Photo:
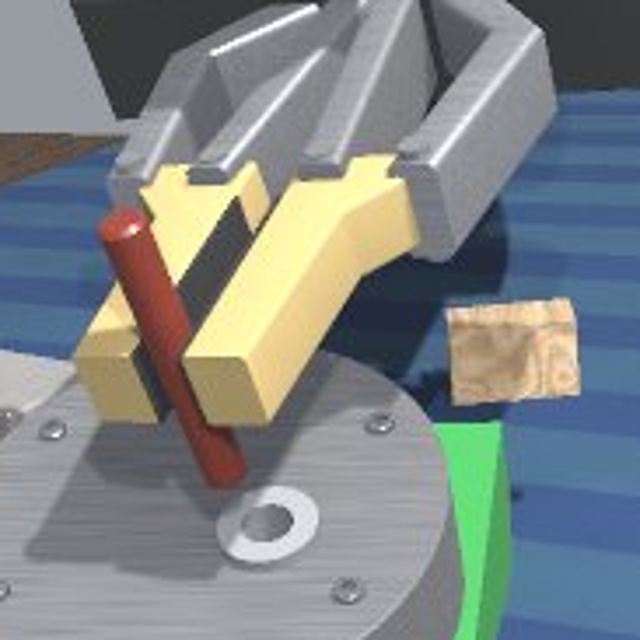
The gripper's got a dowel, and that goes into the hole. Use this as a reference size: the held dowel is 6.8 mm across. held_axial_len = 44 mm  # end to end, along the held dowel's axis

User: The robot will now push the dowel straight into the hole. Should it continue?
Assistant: Not yet. Tilt the dowel's rear end 5° right and 5° towards the camera, pivoting on its tip. Move the dowel 4 mm right and 1 mm away from the camera. Then guide it straight in.
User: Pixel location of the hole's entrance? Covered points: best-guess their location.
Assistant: [267, 523]
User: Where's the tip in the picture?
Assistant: [227, 477]
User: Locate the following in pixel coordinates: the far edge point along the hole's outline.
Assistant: [262, 505]
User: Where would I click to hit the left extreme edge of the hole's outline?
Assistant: [241, 530]
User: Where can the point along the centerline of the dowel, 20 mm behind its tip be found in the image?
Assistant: [182, 370]
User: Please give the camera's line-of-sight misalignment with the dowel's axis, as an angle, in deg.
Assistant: 53
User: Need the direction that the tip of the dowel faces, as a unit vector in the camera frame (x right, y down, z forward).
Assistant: [0.24, 0.65, 0.72]
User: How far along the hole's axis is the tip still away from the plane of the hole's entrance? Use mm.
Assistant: 12 mm
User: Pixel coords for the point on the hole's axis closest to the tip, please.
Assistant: [251, 467]
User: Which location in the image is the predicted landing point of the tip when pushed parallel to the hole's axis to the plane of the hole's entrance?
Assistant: [244, 533]
